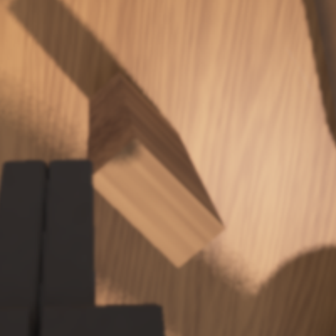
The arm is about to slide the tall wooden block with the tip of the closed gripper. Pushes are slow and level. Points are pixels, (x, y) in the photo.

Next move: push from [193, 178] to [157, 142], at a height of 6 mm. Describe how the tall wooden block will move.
It slides along with almost no turn.
